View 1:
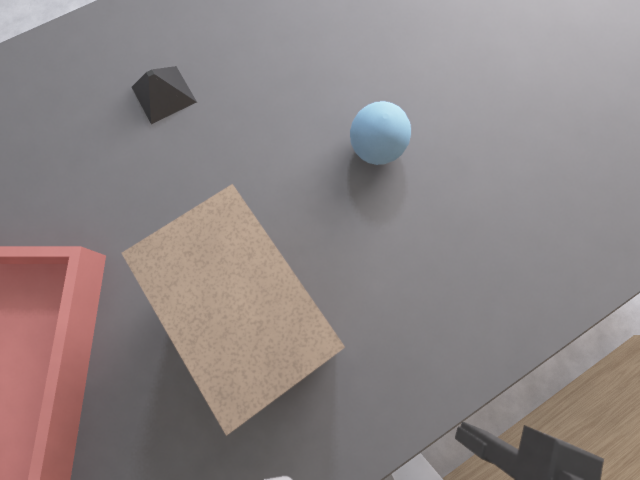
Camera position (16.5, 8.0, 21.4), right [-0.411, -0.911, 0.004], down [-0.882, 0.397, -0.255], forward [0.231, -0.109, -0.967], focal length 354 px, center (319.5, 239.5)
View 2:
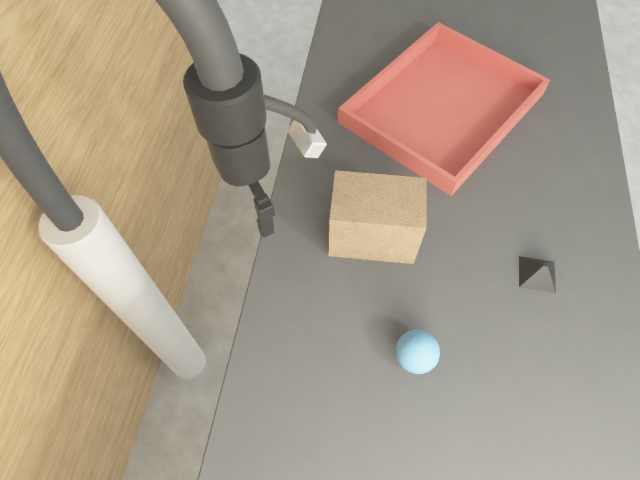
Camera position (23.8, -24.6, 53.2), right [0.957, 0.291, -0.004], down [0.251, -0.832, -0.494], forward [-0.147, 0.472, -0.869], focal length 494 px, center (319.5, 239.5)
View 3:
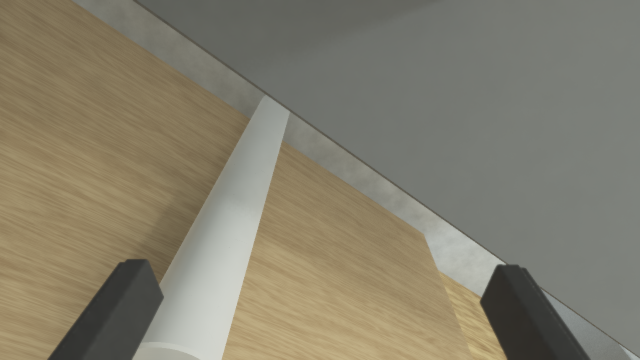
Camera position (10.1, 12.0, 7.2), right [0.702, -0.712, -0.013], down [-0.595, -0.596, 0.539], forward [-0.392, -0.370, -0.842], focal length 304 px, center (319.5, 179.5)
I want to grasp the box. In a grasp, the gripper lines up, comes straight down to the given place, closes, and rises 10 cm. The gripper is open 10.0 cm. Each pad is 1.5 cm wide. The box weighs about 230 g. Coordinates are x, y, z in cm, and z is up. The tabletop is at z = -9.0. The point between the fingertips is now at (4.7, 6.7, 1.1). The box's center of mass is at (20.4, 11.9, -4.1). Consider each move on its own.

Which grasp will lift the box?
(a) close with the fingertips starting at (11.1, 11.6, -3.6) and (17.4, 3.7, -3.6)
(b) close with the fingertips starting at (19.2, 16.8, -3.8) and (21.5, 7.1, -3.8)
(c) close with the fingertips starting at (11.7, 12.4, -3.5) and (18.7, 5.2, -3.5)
(b)

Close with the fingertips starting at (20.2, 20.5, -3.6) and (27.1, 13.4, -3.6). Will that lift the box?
No

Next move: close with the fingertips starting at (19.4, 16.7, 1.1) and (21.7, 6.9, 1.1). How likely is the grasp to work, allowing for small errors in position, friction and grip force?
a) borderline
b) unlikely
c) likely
b

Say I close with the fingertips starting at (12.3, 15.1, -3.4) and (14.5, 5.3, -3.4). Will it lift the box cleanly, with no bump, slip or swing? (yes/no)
no

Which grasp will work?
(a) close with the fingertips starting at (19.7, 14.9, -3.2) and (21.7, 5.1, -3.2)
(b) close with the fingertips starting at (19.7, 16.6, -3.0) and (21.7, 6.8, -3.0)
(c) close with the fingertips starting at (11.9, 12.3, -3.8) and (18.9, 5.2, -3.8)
(b)

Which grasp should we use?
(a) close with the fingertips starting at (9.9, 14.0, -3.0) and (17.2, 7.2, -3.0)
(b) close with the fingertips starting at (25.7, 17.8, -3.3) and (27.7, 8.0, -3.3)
(b)
